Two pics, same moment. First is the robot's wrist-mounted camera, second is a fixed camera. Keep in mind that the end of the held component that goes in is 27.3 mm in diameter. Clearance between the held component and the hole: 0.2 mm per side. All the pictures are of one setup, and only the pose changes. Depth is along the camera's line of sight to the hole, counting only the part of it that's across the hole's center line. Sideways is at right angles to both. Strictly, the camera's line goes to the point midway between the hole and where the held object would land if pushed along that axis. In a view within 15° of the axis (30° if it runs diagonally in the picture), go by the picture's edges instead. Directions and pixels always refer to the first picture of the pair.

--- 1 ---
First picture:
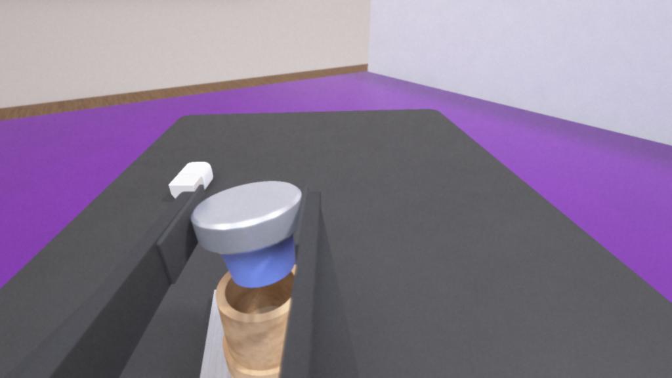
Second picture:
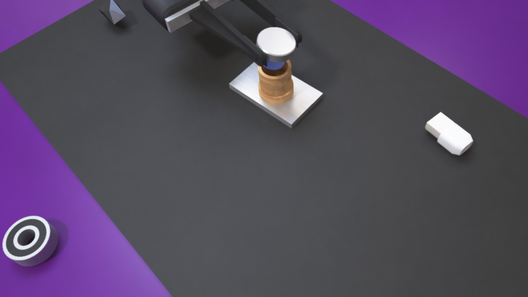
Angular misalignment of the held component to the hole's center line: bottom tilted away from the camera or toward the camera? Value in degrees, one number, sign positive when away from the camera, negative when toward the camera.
-9.8
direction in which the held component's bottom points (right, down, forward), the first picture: [0.13, 0.92, 0.36]

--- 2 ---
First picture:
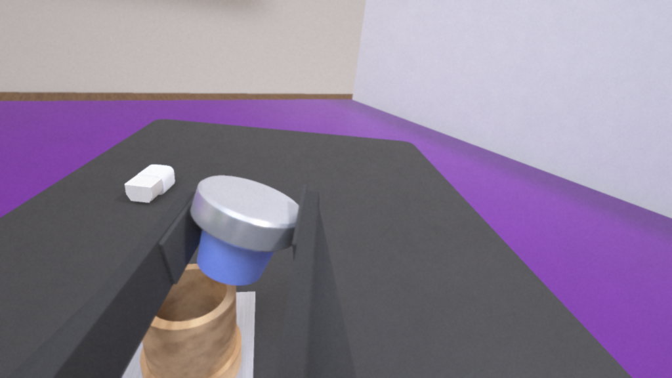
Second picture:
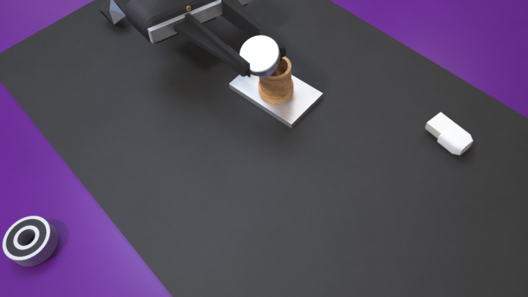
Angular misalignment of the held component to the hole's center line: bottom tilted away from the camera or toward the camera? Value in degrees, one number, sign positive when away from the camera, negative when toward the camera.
-3.7
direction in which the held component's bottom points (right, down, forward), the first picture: [-0.38, 0.89, 0.24]

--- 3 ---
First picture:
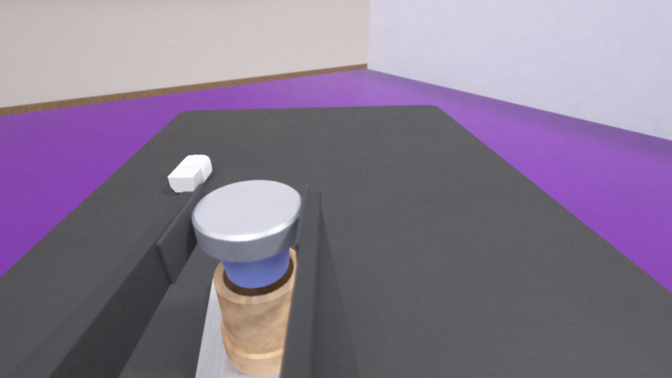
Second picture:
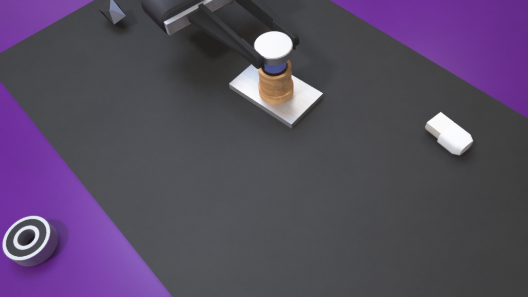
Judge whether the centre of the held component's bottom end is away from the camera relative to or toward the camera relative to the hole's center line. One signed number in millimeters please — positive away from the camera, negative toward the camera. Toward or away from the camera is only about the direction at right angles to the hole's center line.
0.0
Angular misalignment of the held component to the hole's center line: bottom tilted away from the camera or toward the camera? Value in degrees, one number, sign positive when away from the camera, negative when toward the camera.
0.0
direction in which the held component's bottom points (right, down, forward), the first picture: [0.00, 0.87, 0.49]

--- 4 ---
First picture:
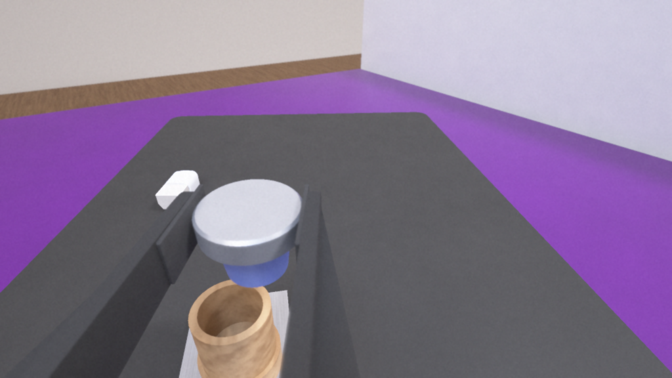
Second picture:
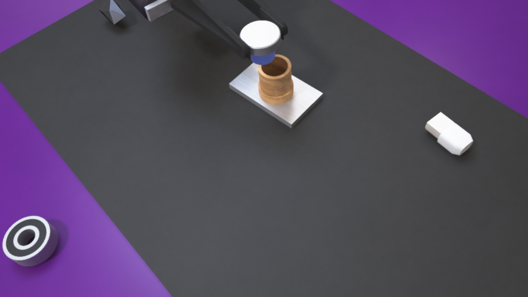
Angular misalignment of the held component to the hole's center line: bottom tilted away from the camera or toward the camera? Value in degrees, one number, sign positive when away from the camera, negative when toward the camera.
2.0
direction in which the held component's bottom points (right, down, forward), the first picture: [-0.02, 0.83, 0.55]

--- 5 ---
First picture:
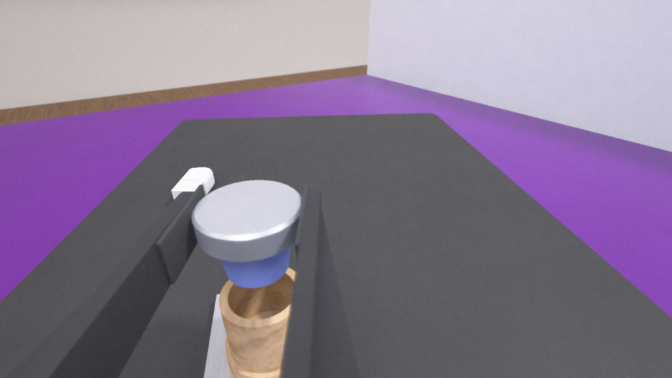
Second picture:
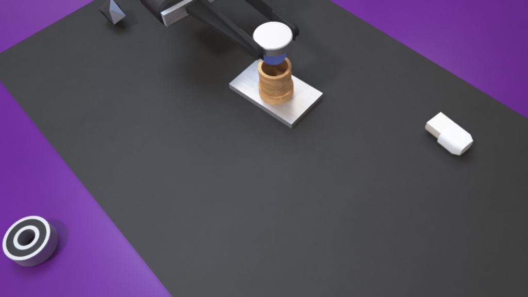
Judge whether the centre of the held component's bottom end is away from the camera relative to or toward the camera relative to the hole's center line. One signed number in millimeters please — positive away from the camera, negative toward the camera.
0.0
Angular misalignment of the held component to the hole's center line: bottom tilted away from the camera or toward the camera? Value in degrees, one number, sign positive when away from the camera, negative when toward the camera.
-0.1
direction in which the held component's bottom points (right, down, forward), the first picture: [0.00, 0.87, 0.49]

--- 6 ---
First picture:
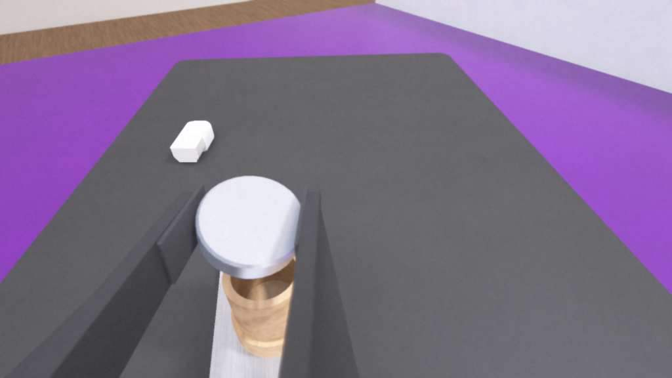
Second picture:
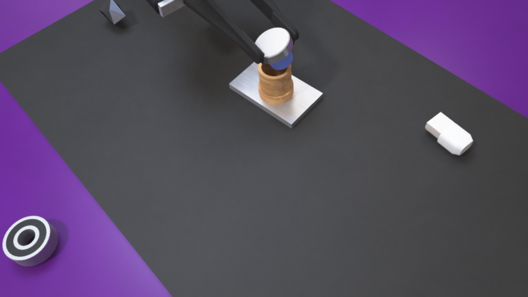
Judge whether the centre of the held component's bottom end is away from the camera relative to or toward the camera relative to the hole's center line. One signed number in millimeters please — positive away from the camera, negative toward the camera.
6.6
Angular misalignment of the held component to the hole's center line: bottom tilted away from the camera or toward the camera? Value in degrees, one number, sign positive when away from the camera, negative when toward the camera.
17.1
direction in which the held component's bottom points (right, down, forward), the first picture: [-0.28, 0.58, 0.77]
